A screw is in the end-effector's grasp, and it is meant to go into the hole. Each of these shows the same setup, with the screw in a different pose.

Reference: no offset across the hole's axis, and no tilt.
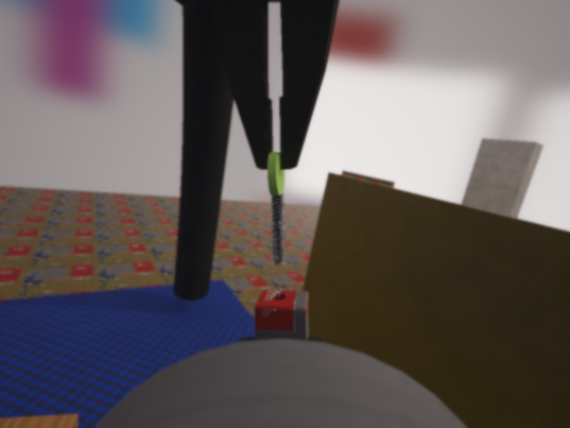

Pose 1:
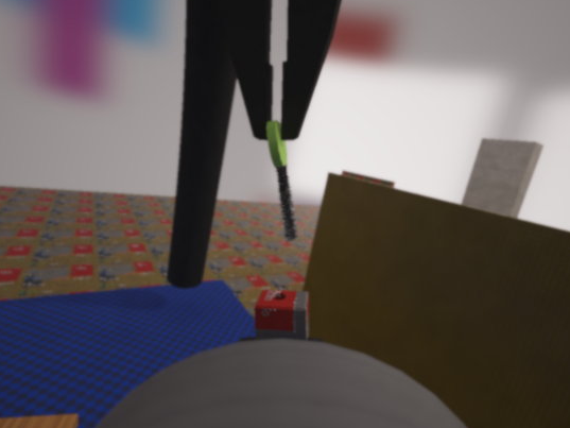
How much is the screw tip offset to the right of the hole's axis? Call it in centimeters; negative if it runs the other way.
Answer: 0.59

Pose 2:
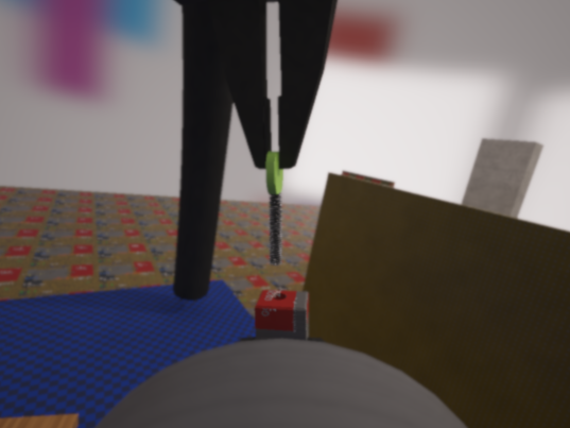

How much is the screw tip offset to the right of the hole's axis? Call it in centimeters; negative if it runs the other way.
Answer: -0.13

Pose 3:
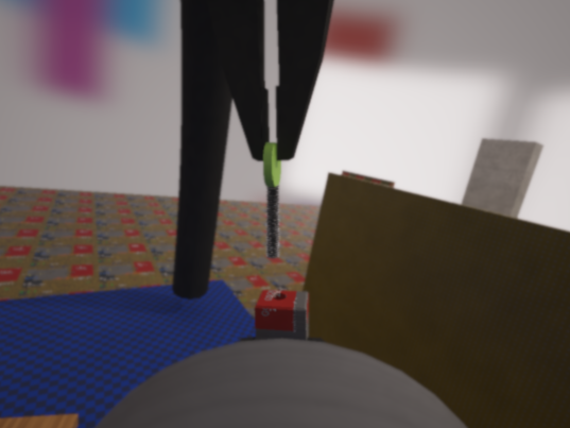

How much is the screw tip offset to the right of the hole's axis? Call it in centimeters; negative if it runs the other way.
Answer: -0.25

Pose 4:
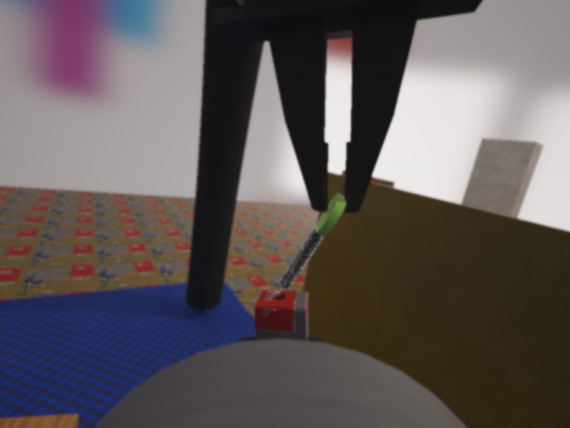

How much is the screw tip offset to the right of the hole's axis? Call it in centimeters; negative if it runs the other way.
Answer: 0.22
